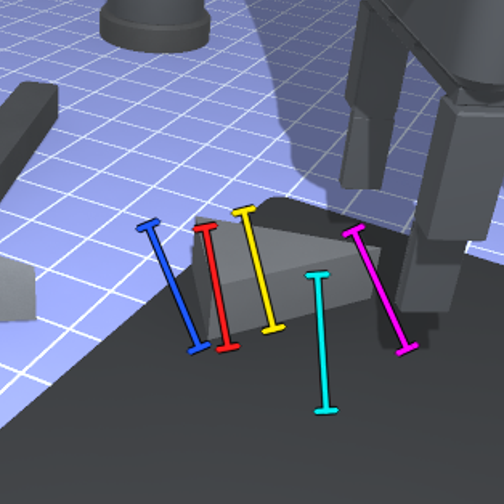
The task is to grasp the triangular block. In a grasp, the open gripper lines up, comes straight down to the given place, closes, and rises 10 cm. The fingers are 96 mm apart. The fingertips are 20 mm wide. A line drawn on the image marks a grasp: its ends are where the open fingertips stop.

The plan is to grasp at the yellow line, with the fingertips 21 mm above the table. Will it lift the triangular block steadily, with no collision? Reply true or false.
true
